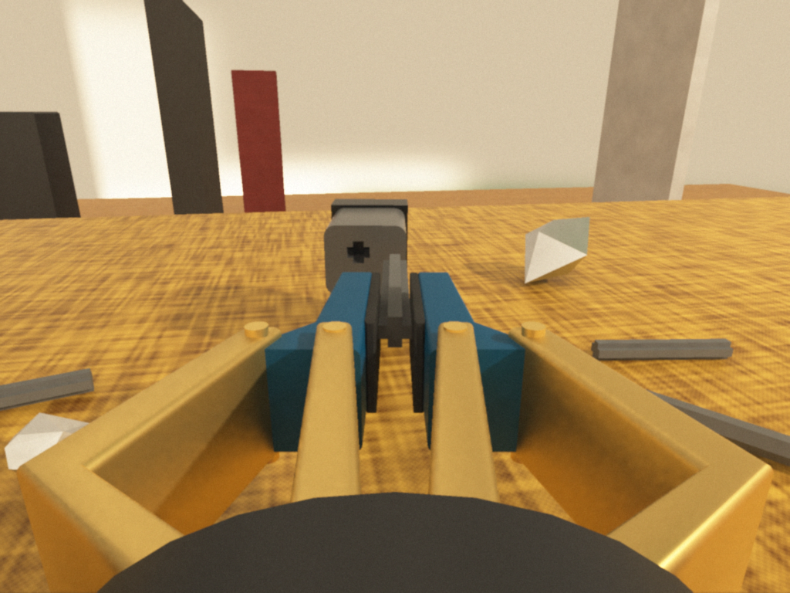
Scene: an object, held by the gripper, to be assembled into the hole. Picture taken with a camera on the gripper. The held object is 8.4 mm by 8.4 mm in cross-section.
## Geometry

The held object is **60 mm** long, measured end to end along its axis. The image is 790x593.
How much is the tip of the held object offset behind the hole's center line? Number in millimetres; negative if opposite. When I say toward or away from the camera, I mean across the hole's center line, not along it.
-2.1

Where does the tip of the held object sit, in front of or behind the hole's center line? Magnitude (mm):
2.1 mm in front
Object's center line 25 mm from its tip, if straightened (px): [394, 287]

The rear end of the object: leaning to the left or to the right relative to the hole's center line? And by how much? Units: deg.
0°
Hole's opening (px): [358, 252]
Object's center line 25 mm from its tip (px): [394, 287]
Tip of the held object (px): [394, 265]

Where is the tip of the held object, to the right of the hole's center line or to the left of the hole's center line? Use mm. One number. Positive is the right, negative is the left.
14.5

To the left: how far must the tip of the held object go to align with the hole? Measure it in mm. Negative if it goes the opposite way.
14.5
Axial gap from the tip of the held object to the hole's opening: 18.0 mm
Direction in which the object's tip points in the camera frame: [0.00, -0.34, 0.94]
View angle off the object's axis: 17°
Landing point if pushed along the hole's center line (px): [395, 252]
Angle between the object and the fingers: 1°
